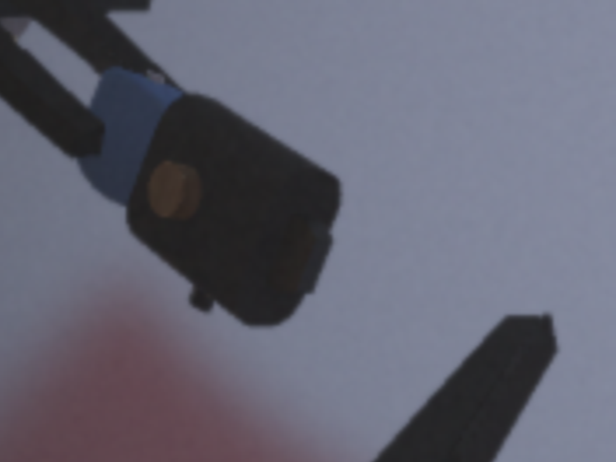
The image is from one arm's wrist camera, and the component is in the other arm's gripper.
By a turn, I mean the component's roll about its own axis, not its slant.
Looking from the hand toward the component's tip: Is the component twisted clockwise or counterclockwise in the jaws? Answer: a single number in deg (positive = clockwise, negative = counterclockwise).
-19

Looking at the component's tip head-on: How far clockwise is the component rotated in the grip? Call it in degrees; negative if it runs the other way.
19

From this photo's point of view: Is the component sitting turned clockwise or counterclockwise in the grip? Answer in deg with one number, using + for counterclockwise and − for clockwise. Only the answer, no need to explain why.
-19

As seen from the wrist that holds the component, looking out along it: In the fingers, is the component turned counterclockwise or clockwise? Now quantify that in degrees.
counterclockwise, 19°
